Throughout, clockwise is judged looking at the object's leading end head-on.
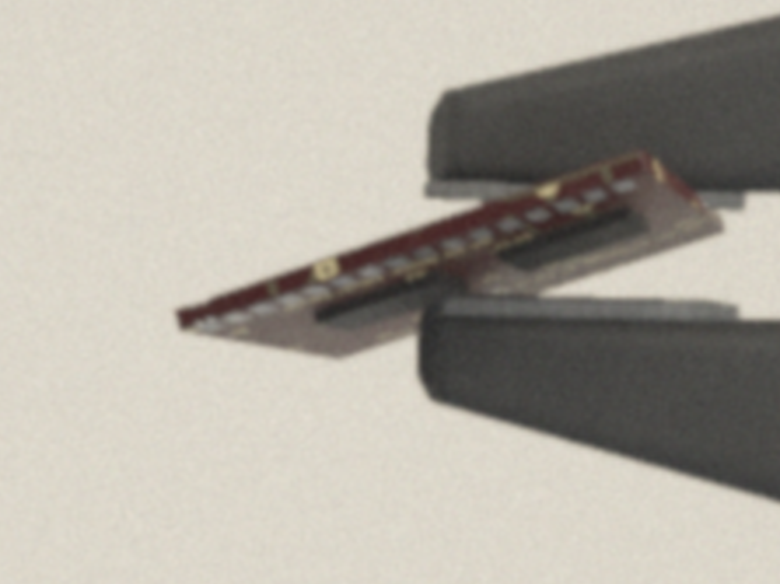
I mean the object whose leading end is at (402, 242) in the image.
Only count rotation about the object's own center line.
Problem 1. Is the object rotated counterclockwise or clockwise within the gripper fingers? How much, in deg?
Counterclockwise, 22 deg

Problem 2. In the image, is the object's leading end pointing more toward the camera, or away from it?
Toward
